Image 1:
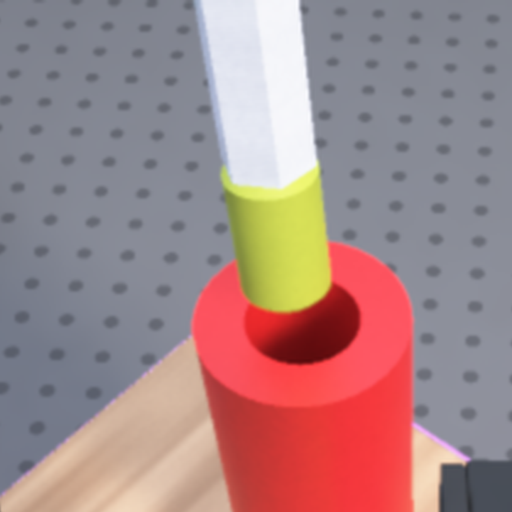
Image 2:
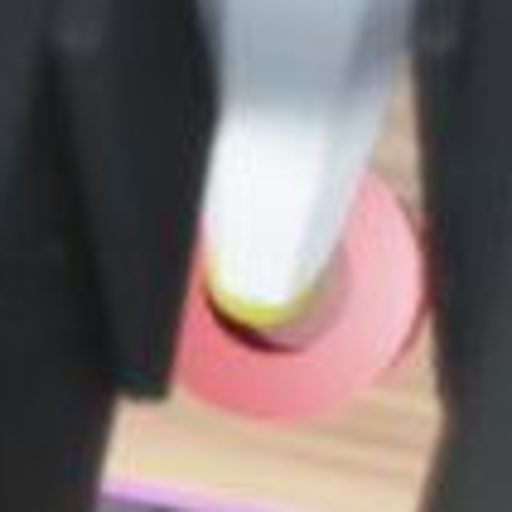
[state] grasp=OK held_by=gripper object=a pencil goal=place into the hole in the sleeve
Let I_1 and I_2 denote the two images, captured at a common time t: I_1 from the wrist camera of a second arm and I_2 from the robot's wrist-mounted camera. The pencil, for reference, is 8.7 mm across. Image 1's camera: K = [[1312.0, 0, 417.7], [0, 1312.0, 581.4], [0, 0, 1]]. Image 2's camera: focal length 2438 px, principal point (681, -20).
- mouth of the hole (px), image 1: (302, 319)
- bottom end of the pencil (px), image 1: (287, 289)
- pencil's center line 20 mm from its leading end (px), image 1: (260, 102)
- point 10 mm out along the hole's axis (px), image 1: (294, 247)
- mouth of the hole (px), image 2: (278, 279)
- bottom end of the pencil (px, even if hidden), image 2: (263, 267)
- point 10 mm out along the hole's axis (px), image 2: (266, 278)
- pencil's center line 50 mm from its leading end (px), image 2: (278, 173)
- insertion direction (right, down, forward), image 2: [-0.08, 0.13, 0.99]
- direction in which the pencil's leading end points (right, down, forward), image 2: [-0.18, 0.22, 0.96]
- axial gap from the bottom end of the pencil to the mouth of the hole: 4.6 mm
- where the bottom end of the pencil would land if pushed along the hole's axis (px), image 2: (268, 268)
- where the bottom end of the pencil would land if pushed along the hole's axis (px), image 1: (290, 321)
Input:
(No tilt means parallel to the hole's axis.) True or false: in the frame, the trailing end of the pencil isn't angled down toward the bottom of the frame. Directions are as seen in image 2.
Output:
True
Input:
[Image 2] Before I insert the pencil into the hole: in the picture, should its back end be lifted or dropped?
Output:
Dropped
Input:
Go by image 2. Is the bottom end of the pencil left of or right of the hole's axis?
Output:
left
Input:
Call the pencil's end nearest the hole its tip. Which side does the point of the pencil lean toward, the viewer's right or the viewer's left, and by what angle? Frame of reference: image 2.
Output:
The viewer's left, 6°
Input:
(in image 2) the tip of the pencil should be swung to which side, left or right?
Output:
right
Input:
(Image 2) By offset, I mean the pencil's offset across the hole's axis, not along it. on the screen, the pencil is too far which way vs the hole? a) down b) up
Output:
b
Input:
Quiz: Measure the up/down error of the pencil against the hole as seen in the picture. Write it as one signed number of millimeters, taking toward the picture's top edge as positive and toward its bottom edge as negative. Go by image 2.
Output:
+0.9 mm
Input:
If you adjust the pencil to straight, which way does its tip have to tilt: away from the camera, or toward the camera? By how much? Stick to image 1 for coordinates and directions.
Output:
Away from the camera, 8 degrees
